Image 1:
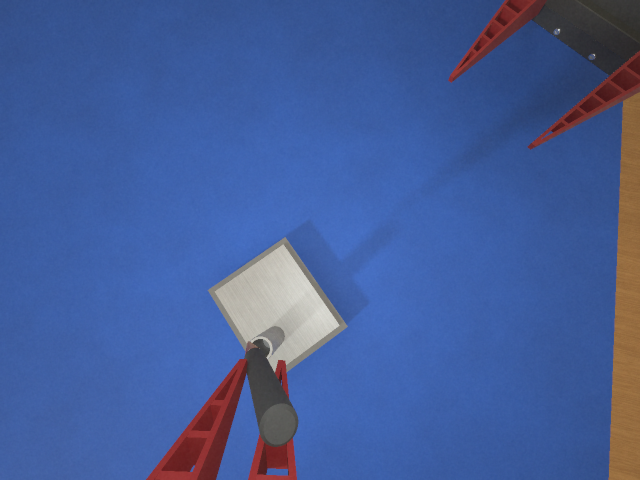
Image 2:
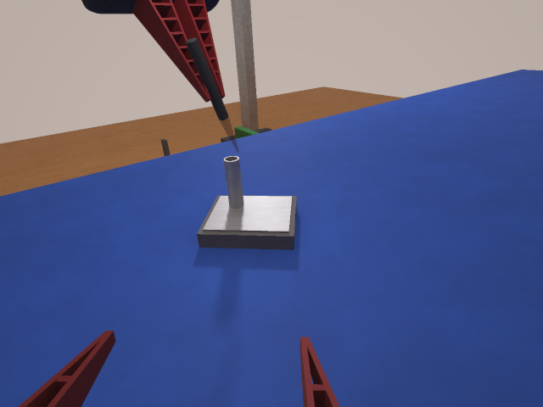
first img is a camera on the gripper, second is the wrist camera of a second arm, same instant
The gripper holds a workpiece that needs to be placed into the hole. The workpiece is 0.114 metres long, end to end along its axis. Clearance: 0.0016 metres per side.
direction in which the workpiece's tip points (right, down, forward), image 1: [-0.31, 0.16, 0.94]
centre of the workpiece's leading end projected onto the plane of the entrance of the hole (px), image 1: (251, 340)
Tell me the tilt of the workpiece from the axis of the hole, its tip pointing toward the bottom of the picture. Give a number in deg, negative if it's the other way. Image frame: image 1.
-2
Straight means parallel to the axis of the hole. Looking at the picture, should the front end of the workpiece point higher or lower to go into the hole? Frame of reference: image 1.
lower
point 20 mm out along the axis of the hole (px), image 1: (252, 355)
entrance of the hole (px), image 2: (231, 158)
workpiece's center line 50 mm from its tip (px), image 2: (220, 109)
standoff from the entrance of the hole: 7.2 mm
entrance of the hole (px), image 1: (260, 349)
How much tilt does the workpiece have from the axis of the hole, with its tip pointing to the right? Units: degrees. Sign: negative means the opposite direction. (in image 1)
-19
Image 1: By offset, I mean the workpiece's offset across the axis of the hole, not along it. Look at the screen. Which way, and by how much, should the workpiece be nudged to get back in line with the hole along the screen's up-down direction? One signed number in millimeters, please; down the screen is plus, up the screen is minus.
+5.3 mm
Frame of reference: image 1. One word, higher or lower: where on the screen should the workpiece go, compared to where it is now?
lower
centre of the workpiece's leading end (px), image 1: (248, 342)
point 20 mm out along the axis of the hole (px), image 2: (229, 140)
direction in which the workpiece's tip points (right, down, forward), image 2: [0.28, 0.71, 0.64]
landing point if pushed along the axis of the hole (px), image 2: (238, 158)
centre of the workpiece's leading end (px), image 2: (238, 151)
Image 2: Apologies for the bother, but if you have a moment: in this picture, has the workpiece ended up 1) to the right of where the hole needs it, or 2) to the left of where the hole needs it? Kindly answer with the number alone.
1
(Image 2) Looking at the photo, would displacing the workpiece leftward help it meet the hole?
Yes
